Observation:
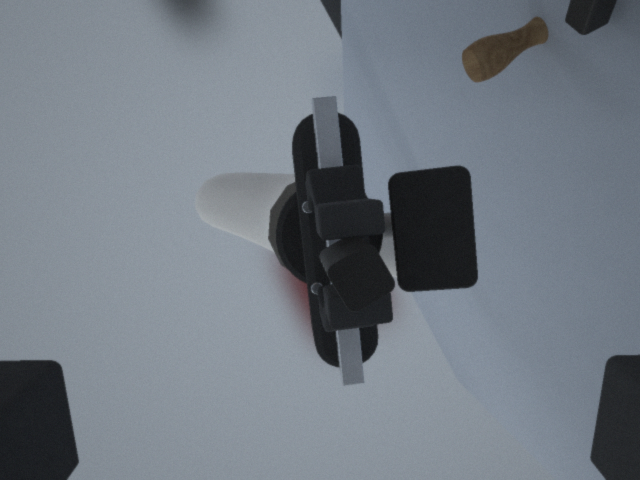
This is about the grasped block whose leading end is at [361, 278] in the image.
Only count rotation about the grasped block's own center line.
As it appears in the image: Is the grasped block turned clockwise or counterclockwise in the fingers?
Counterclockwise
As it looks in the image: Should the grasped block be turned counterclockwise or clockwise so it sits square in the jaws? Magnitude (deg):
Clockwise, 25°
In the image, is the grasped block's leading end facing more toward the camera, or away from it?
Toward
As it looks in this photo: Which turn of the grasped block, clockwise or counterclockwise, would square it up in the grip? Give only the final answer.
Clockwise
